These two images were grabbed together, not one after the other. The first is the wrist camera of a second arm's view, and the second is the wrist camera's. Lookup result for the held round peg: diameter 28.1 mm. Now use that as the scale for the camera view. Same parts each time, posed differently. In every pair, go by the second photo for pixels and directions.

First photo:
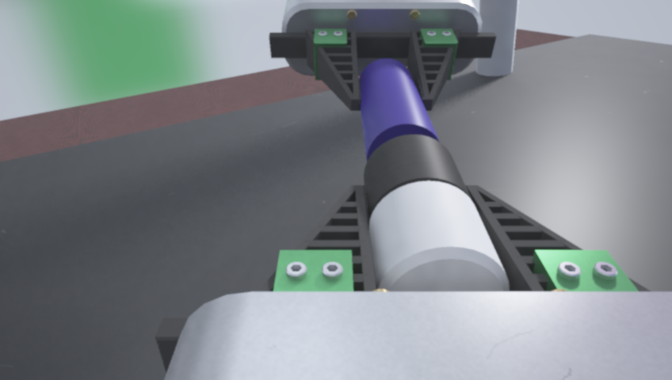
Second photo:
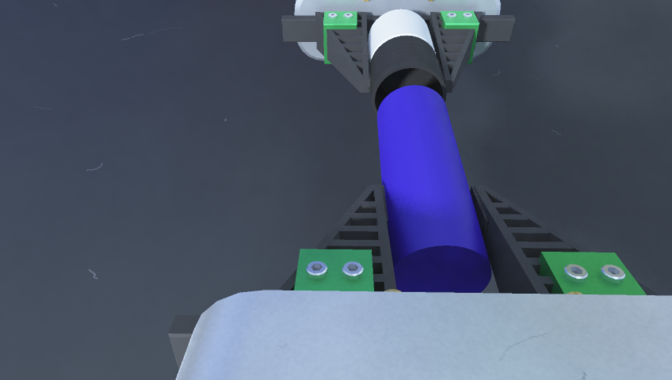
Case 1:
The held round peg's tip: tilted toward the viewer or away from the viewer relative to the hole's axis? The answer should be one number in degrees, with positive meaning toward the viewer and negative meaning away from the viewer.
0.0
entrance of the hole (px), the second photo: [408, 99]
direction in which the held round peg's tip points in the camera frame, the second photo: [0.03, -0.67, 0.74]

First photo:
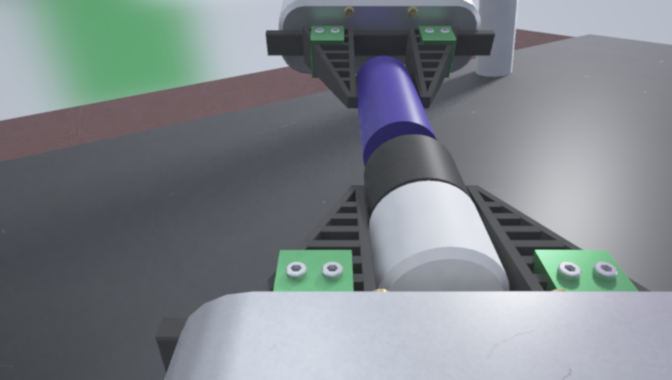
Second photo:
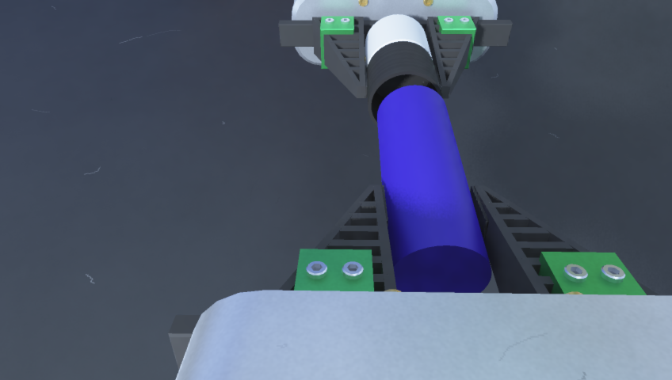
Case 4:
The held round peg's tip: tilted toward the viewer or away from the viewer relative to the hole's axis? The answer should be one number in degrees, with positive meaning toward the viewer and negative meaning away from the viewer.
0.0
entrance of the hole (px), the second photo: [405, 105]
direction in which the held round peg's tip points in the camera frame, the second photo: [0.03, -0.67, 0.74]

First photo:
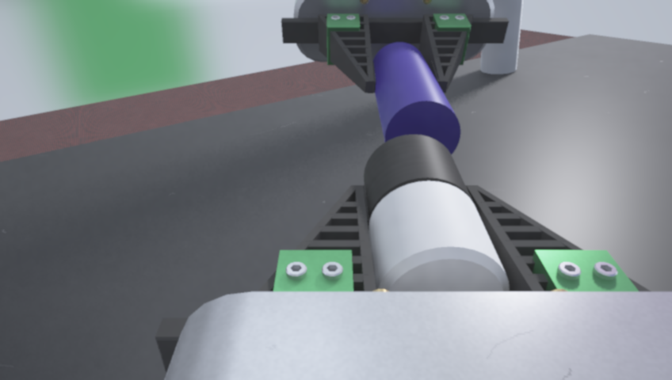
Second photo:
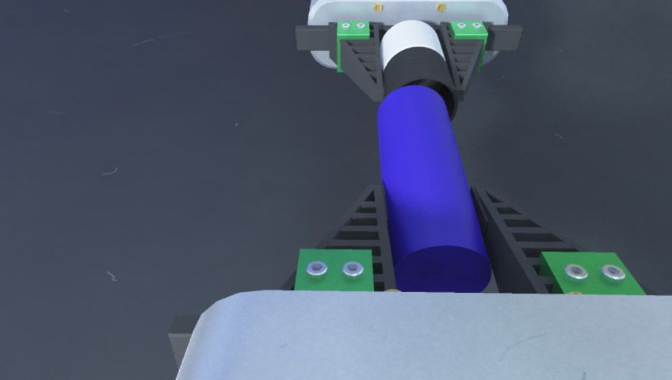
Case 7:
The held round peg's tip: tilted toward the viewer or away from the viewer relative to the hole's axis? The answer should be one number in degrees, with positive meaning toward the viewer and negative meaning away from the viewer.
0.0
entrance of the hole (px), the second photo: [421, 108]
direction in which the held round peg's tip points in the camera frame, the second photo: [0.03, -0.67, 0.74]

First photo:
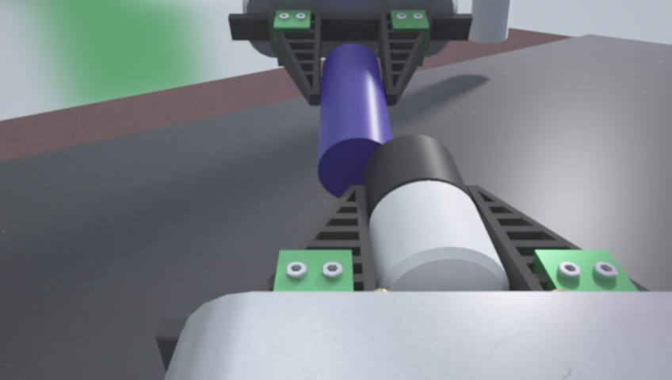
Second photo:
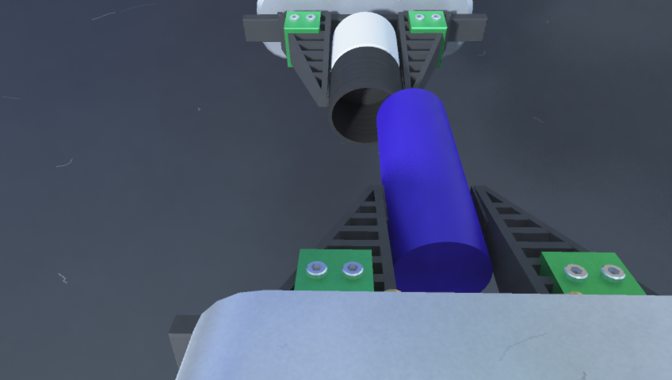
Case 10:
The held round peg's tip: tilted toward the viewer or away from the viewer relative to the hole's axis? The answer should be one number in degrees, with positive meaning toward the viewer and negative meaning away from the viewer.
-7.2
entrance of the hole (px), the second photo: [366, 116]
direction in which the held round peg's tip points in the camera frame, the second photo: [0.02, -0.65, 0.76]

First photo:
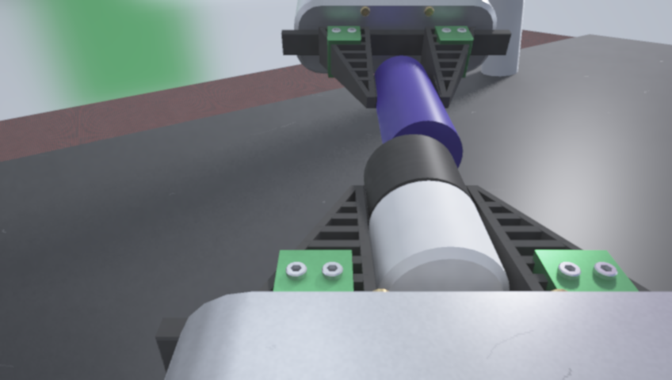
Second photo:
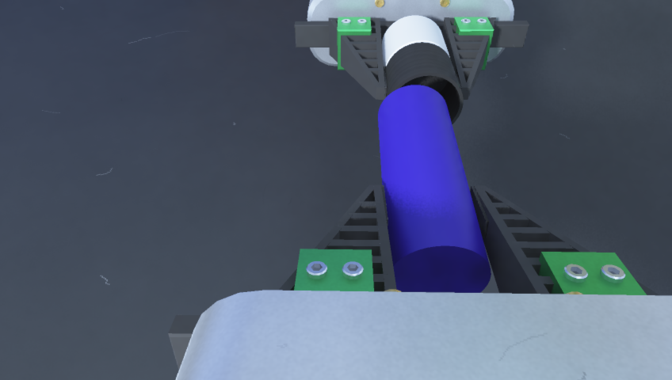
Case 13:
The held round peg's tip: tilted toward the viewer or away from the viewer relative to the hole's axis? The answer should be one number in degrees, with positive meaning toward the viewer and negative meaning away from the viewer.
0.1
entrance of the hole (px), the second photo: [425, 106]
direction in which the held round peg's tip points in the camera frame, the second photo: [0.03, -0.68, 0.74]
